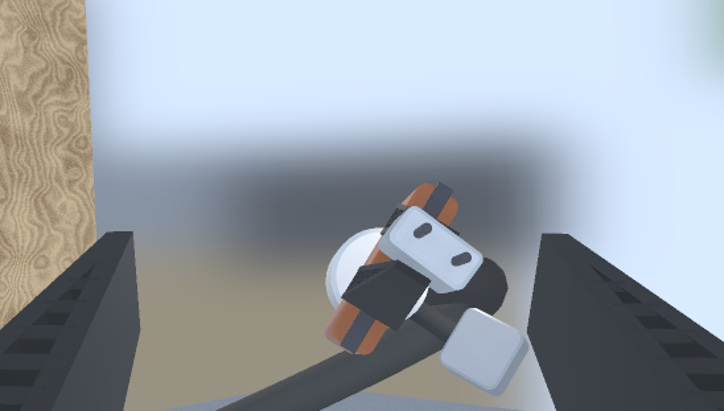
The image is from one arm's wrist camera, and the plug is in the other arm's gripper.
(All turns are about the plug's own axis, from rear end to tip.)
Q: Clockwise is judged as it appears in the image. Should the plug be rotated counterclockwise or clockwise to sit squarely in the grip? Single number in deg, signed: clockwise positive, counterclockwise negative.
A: -5.2
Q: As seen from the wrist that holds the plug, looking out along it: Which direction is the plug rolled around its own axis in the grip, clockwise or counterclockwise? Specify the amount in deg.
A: counterclockwise, 5.2 degrees
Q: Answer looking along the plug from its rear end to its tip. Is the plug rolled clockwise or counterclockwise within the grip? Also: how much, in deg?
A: counterclockwise, 5.2 degrees
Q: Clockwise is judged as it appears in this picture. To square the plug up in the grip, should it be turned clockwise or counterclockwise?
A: counterclockwise
